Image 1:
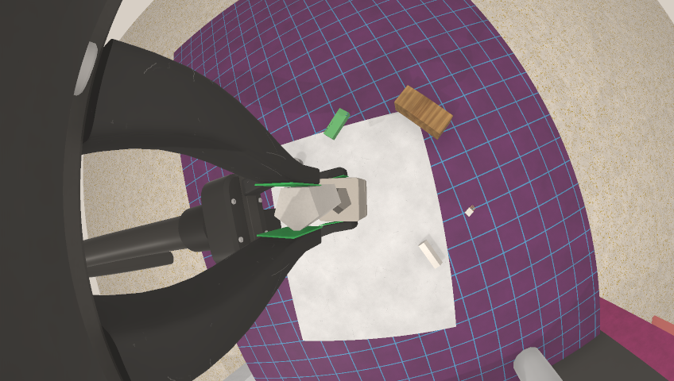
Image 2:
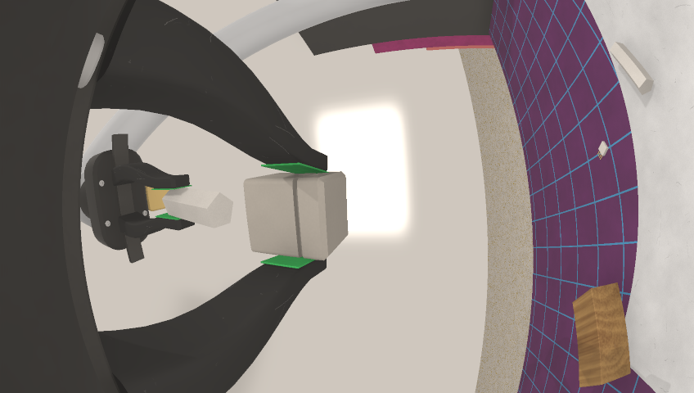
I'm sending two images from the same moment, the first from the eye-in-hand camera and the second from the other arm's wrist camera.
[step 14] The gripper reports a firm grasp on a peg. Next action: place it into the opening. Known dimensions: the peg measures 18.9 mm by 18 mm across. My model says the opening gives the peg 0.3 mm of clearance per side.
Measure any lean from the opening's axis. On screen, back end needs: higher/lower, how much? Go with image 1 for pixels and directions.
Higher, 4°

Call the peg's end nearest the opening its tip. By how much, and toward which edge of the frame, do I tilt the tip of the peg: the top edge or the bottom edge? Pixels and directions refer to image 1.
4° toward the bottom edge

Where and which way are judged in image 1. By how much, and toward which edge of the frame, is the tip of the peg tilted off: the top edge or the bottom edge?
4° toward the top edge

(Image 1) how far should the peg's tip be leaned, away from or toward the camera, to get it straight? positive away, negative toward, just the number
-6°

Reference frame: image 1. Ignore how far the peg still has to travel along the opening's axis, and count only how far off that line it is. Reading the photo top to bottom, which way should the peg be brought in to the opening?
Toward the bottom

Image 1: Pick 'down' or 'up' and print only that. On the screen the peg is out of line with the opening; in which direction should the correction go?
down

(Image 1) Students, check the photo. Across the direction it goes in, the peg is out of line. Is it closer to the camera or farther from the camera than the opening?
Closer

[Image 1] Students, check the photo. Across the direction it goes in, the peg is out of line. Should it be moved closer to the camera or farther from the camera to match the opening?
Farther

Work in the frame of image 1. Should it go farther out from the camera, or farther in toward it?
Farther out from the camera, 1.5 mm.
